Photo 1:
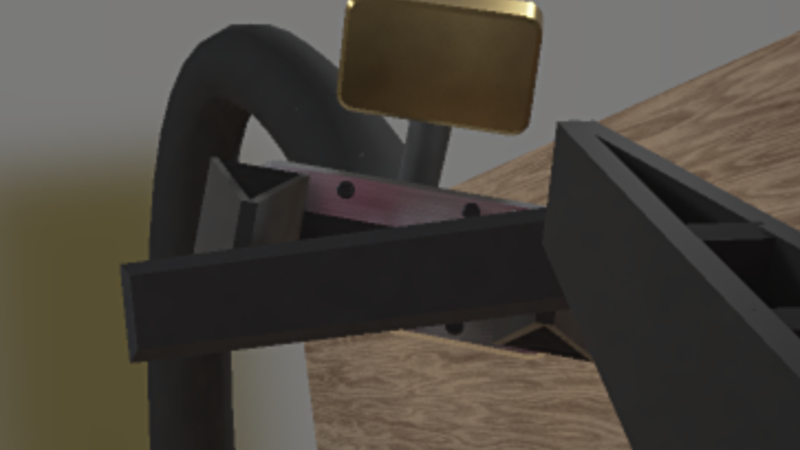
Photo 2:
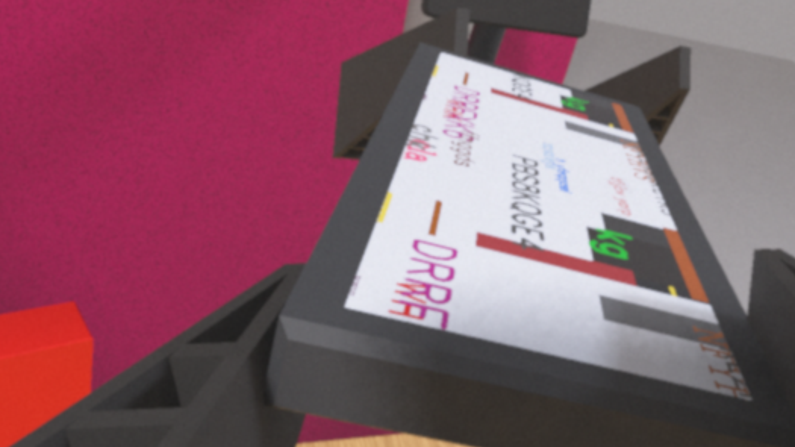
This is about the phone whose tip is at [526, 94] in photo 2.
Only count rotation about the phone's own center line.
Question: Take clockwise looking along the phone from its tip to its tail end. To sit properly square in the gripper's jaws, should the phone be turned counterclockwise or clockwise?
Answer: Clockwise
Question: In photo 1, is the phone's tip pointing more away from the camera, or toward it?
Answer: Toward
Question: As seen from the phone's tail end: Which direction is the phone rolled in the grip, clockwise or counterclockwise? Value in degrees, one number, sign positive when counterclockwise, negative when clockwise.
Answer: -17.7
